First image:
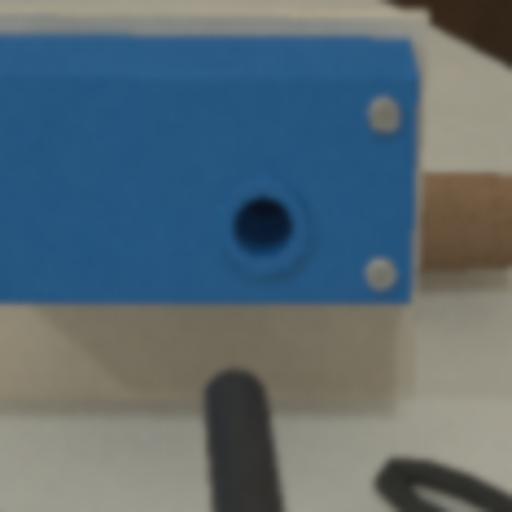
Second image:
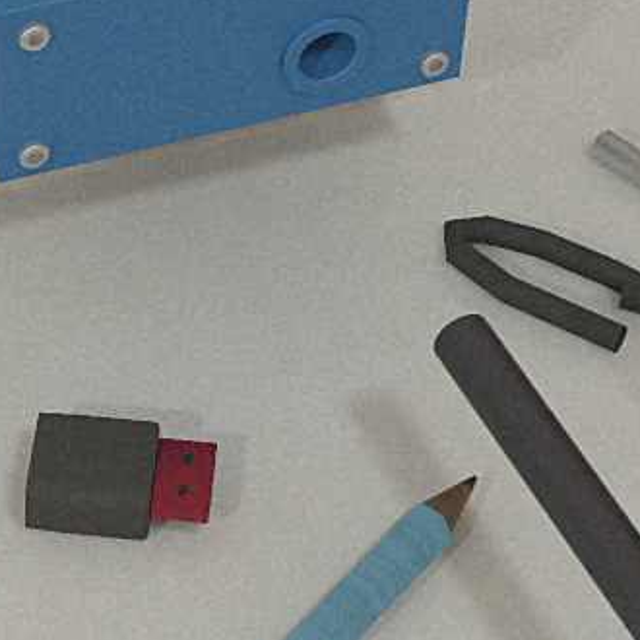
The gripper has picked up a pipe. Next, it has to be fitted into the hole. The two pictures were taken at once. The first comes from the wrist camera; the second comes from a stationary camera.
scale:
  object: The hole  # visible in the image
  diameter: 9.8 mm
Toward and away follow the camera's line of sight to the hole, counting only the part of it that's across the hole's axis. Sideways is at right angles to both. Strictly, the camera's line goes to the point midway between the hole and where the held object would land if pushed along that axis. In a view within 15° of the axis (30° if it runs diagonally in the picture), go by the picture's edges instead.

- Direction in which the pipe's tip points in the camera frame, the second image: [-0.42, -0.65, 0.64]
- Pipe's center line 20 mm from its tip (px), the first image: (242, 465)
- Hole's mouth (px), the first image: (263, 229)
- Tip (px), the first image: (235, 401)
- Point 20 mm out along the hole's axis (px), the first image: (262, 272)

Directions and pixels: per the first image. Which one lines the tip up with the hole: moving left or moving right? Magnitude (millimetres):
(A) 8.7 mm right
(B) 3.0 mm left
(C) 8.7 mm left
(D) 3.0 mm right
D

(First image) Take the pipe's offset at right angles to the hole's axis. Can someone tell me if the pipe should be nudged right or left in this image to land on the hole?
It should be nudged right.
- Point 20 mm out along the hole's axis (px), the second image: (377, 139)
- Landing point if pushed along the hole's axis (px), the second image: (307, 78)

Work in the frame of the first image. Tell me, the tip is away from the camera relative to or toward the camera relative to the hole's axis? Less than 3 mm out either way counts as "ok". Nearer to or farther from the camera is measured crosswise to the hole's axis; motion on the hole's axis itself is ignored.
Away

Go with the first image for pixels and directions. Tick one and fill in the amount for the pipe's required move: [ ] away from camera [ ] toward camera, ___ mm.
Toward camera, 3.8 mm

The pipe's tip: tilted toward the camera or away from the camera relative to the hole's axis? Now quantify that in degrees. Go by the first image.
0 degrees
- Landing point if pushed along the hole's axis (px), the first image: (244, 251)
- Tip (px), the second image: (460, 336)
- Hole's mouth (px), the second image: (328, 57)

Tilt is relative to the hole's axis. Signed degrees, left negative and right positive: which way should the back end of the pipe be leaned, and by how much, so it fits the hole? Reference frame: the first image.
-4°

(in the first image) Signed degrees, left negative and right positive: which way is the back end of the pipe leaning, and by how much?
+4°

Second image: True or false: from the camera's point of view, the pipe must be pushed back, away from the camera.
False

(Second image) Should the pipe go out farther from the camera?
No
